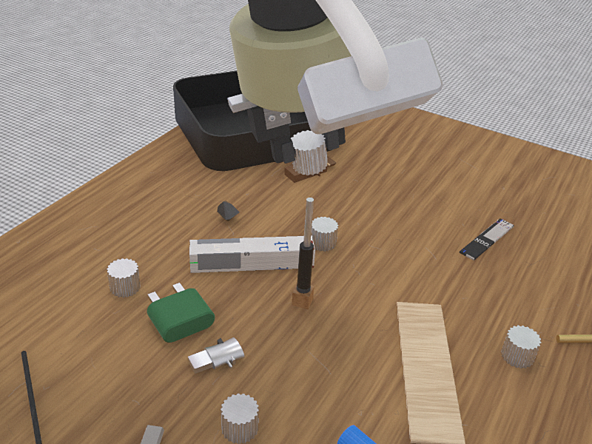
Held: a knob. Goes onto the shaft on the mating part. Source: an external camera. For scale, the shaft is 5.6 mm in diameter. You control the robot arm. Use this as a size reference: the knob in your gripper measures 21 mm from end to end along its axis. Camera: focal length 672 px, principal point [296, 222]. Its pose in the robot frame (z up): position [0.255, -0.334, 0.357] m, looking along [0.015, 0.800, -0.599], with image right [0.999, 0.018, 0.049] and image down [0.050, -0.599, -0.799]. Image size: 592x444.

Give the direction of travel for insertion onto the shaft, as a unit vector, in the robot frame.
[0.00, 0.00, -1.00]

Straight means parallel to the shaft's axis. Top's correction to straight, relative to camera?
5.0° away from the camera.

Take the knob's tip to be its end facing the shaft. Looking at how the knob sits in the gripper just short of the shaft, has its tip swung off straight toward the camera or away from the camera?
Its tip has swung 5.0° away from the camera.

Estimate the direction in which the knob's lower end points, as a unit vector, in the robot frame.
[0.16, 0.08, -0.98]

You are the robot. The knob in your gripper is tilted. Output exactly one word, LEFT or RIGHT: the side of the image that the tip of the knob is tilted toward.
RIGHT

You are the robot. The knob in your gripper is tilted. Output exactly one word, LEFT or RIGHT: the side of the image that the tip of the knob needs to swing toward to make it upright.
LEFT

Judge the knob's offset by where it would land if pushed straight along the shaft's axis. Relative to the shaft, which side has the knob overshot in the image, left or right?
Left

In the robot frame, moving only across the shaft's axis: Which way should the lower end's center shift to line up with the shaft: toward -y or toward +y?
-y

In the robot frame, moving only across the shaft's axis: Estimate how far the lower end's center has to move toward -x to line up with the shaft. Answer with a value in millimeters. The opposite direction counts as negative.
-1.6

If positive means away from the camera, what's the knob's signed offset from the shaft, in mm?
+4.0 mm

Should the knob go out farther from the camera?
No

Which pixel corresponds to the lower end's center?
[310, 164]

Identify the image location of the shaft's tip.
[310, 199]

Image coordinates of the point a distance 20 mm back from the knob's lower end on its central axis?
[307, 142]

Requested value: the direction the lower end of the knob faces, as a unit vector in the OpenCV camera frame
[0.11, 0.75, 0.66]

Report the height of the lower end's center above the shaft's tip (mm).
28.2 mm

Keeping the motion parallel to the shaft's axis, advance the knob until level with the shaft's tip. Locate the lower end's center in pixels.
[308, 196]

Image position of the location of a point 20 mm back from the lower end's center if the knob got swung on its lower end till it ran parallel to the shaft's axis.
[312, 140]
